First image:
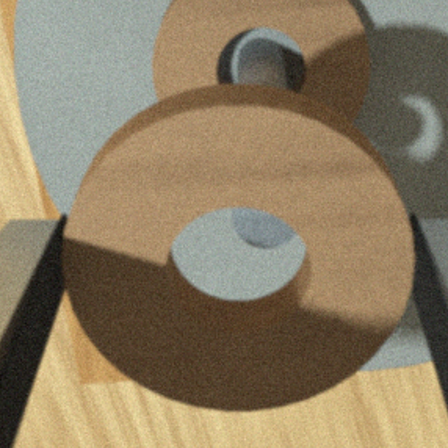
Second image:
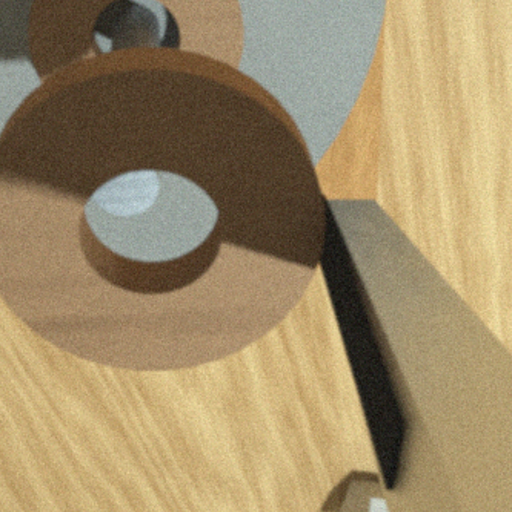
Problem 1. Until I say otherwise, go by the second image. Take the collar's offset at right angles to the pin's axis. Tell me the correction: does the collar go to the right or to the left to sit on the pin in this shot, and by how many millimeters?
To the left, 3 millimeters
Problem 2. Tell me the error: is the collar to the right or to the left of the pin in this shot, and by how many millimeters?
To the right, 3 millimeters
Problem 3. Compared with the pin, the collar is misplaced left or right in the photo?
Right
